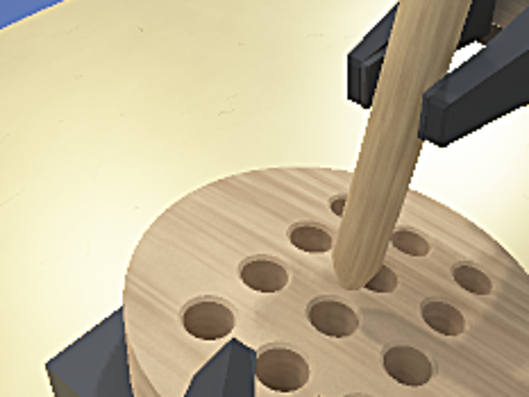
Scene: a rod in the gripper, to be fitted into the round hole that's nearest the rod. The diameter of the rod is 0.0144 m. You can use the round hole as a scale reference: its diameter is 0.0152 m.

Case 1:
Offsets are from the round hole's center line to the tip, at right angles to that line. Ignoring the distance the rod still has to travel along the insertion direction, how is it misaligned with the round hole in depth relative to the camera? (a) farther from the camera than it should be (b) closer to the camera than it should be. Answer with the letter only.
a
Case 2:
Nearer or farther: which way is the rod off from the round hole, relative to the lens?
Farther
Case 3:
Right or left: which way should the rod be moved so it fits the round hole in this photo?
left
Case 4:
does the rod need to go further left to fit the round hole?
yes
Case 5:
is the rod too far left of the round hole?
no
